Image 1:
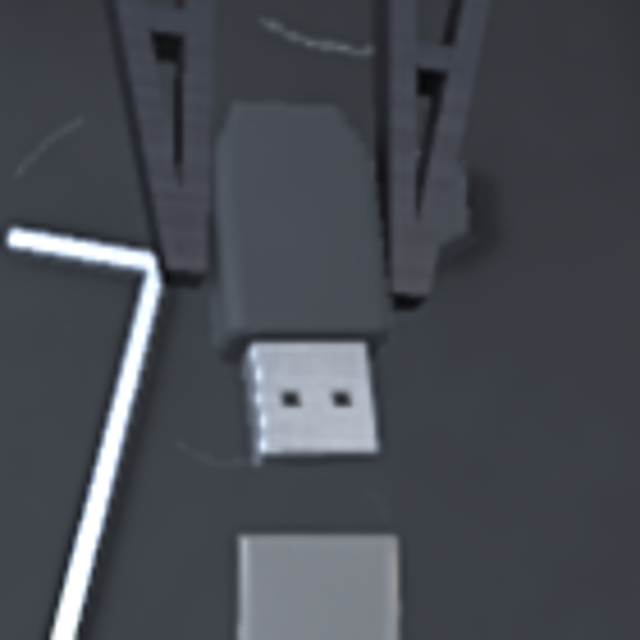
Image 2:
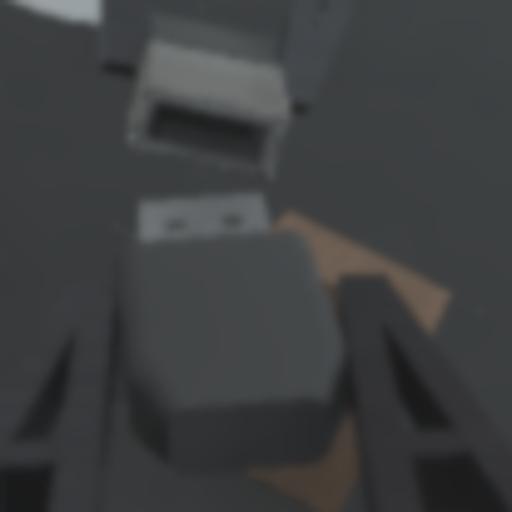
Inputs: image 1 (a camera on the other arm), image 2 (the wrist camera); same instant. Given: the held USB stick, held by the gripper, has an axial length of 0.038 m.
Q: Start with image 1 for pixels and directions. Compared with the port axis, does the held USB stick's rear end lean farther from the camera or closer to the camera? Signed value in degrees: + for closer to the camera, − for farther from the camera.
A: 0
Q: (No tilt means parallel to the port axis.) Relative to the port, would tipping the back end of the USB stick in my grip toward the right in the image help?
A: Yes
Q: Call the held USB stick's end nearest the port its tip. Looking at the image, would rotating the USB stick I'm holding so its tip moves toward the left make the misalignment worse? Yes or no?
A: No
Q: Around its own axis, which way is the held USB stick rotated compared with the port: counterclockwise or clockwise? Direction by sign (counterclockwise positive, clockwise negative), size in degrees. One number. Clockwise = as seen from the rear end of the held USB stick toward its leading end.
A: 15
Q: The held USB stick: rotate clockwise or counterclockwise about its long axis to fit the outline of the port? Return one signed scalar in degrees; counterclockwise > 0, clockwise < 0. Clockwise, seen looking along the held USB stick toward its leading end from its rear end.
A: -15
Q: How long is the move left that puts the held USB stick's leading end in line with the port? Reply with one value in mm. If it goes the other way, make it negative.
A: -0.3
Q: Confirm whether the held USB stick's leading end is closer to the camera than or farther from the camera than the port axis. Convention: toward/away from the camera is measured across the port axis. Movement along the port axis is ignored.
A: farther
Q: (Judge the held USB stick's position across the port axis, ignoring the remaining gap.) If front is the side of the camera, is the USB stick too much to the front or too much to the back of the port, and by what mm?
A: Too much to the back, 4.9 mm.
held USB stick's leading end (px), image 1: (316, 459)
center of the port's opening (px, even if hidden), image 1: (318, 542)
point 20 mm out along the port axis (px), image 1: (318, 347)
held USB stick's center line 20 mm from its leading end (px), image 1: (296, 275)
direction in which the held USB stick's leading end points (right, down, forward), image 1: [0.09, 0.97, -0.20]
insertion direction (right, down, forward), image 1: [-0.01, 0.98, -0.21]
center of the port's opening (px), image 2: (207, 132)
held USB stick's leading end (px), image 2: (199, 217)
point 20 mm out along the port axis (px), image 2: (209, 218)
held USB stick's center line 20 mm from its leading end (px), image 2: (222, 320)
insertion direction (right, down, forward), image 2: [0.04, -0.44, 0.90]
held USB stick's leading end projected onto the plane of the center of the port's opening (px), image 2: (199, 175)
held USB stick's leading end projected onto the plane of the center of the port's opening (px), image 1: (316, 554)
